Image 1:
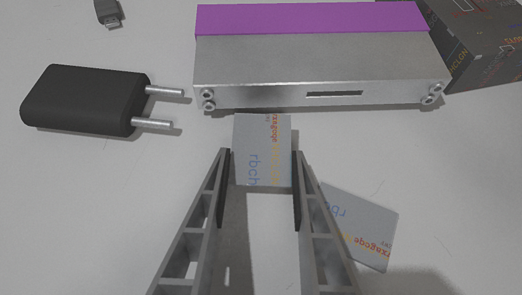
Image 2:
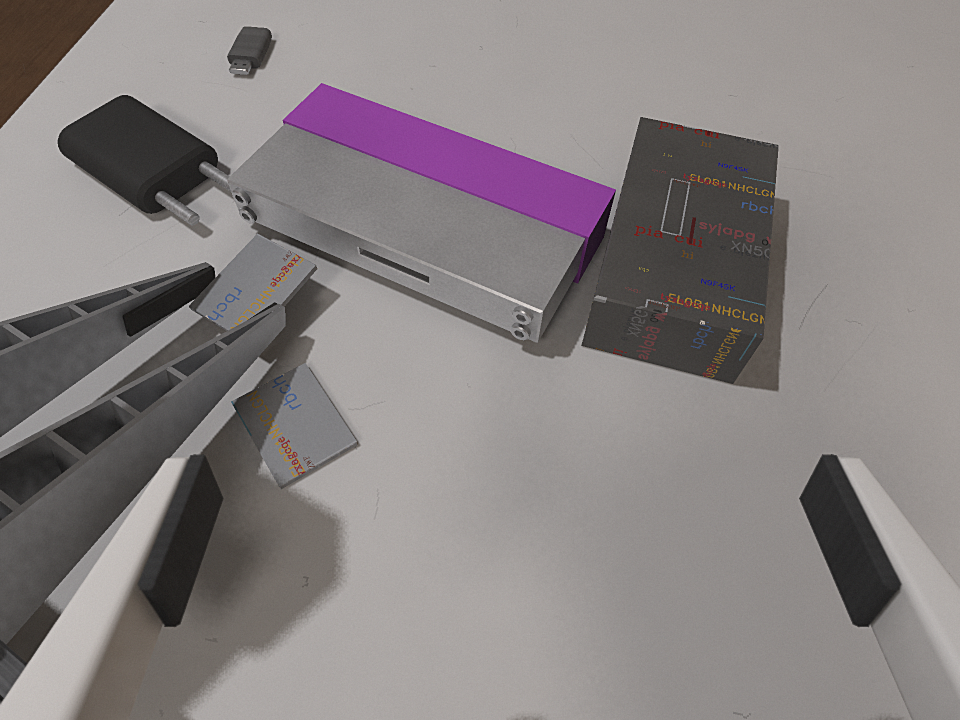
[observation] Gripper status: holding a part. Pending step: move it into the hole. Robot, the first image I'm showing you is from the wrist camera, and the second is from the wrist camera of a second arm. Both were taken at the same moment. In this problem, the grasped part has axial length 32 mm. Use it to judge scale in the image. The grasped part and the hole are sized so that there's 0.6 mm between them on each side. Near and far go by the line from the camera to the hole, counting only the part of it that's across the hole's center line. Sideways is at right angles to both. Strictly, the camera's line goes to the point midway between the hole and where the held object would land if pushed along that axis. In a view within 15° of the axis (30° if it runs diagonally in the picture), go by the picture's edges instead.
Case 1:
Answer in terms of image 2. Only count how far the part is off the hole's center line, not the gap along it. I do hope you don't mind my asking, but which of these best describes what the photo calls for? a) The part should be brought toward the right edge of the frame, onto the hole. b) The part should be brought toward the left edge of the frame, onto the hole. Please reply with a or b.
a
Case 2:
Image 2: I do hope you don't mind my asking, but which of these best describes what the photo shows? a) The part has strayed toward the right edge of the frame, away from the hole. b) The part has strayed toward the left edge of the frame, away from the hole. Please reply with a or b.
b
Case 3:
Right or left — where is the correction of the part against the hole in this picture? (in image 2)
Right
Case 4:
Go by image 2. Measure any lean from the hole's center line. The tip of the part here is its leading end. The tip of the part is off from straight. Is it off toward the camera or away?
toward
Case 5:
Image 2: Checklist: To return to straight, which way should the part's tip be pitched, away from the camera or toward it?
The tip should be pitched 8.0° away from the camera.
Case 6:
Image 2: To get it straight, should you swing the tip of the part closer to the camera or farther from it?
farther
